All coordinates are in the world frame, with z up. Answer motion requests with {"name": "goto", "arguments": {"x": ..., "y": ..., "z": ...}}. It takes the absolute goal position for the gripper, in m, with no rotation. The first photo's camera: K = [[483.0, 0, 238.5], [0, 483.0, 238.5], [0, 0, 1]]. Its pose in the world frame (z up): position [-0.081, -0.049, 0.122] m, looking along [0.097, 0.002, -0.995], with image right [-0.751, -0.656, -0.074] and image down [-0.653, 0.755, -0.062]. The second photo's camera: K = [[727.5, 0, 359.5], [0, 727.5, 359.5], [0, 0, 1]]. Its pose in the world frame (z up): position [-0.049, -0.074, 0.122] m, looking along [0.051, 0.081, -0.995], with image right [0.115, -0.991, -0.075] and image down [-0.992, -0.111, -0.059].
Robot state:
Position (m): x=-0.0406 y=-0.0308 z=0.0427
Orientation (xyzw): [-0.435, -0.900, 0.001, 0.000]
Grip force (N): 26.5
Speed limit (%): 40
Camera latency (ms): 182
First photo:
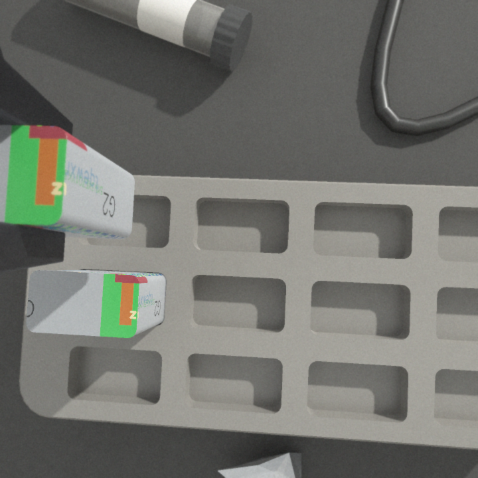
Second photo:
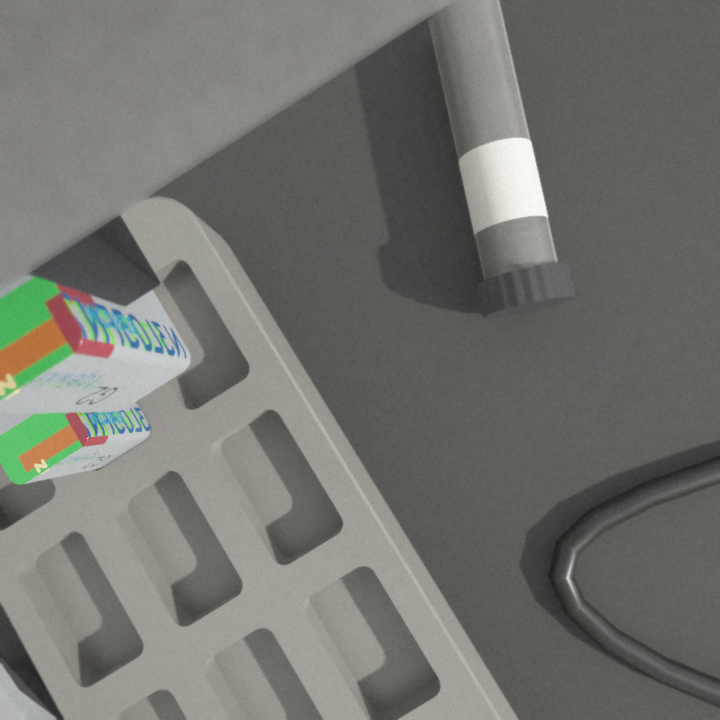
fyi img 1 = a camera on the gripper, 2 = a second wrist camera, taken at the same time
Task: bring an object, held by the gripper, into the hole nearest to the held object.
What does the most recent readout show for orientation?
[-0.435, -0.900, 0.001, 0.000]

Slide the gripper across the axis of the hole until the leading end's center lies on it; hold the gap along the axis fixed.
{"name": "goto", "arguments": {"x": -0.0404, "y": -0.0306, "z": 0.0427}}

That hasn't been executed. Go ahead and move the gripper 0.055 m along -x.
{"name": "goto", "arguments": {"x": -0.0956, "y": -0.0308, "z": 0.0427}}
